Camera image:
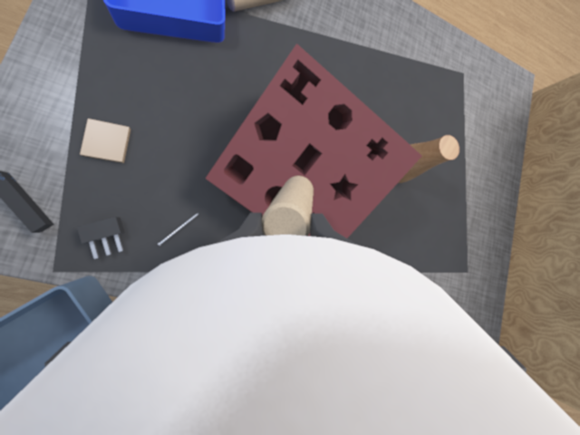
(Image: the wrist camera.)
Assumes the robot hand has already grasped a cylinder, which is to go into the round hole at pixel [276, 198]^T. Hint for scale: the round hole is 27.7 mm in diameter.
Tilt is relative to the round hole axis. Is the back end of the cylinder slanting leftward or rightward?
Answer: It slants leftward.
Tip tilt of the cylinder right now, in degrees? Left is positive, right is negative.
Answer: -7°
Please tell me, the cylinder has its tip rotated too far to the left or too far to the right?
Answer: Too far to the right.
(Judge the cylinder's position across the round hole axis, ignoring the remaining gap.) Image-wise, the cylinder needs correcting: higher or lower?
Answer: Lower
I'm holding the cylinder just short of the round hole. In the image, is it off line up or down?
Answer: up
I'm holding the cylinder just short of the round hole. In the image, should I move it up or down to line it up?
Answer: down
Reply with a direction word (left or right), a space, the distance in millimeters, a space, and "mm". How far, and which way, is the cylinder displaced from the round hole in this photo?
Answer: right 22 mm
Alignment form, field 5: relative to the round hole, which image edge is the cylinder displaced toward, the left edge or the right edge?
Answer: Right edge
